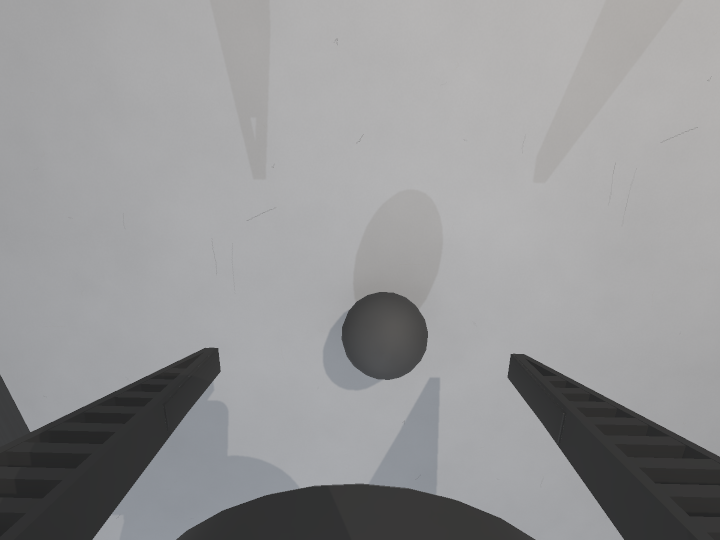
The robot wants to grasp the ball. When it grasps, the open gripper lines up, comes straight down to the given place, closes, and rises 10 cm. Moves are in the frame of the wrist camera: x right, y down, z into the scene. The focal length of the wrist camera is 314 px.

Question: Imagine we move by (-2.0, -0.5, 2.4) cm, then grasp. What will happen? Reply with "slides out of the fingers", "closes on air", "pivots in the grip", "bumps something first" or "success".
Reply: success
